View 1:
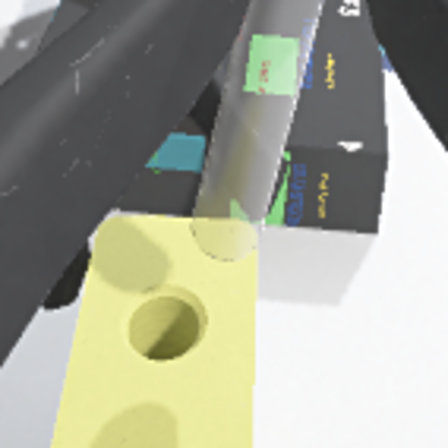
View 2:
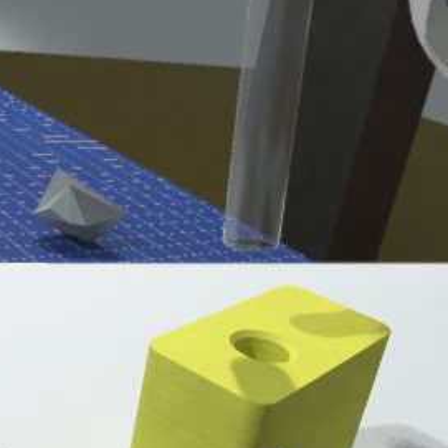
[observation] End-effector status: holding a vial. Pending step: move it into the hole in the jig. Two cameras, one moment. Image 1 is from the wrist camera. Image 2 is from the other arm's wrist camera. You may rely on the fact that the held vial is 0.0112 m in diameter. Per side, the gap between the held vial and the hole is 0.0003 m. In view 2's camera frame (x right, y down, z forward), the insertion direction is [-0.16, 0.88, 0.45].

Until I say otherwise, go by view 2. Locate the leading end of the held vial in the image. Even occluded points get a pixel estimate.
(249, 245)

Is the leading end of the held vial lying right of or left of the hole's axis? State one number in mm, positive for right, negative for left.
-7.4

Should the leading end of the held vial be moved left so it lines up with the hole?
No

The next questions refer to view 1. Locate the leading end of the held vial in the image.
(224, 234)

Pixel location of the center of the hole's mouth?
(164, 321)

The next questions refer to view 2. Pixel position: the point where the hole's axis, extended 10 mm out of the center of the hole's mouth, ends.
(274, 301)

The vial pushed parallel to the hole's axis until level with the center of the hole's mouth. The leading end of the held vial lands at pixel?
(230, 328)

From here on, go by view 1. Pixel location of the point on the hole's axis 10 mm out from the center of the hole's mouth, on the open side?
(167, 273)

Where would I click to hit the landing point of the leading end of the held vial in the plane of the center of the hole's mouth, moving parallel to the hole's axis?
(216, 325)

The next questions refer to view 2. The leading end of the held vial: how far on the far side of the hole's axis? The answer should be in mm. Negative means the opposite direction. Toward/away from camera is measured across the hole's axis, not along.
4.3

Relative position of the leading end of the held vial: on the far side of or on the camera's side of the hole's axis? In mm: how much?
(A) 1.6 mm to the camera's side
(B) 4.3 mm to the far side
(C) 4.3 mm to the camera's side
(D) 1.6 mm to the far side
B

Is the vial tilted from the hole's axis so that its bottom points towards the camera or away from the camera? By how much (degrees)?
Towards, 4°

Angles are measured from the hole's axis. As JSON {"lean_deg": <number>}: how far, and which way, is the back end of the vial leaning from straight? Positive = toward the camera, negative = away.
{"lean_deg": -4}

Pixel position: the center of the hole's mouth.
(263, 345)

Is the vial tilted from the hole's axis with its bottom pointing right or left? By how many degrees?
Right, 6°

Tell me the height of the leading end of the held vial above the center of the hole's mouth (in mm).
18.6 mm

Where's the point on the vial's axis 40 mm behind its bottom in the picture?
(276, 31)
